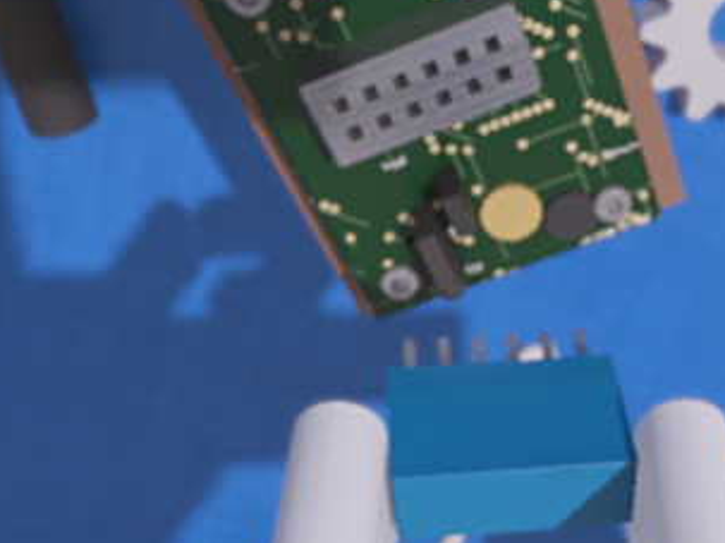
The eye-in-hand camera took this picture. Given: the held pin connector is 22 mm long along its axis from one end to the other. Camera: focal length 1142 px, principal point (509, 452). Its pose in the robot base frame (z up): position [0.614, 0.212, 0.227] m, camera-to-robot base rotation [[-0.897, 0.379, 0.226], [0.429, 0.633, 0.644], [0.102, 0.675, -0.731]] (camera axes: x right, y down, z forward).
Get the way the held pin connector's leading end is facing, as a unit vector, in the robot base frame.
[0.00, 0.00, -1.00]
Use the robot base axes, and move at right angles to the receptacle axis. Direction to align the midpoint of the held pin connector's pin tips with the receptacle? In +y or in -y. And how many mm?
19.2 mm -y
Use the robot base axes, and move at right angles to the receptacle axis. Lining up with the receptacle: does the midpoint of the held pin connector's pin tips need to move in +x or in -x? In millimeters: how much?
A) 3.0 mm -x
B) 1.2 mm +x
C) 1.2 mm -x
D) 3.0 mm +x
A
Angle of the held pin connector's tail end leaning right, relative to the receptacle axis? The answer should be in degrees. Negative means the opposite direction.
0
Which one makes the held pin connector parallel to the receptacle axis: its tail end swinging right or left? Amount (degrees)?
0°
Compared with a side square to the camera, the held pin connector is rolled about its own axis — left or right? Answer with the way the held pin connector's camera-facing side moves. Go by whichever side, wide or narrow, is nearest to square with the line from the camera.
right
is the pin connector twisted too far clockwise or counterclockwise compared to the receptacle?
clockwise
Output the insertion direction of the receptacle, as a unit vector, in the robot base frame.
[0.00, 0.00, -1.00]
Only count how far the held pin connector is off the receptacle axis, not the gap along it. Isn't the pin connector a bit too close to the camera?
No
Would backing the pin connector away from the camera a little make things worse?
Yes
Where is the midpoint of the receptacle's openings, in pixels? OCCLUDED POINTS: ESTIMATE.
(422, 91)
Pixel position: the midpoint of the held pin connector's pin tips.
(494, 351)
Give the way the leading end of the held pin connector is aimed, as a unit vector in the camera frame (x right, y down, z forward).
[-0.10, -0.68, 0.73]
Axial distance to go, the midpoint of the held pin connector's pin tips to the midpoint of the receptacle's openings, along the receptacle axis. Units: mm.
22.2 mm
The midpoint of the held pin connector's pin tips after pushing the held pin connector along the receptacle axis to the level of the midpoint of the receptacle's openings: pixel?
(477, 237)
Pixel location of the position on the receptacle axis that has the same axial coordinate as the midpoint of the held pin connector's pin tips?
(433, 197)
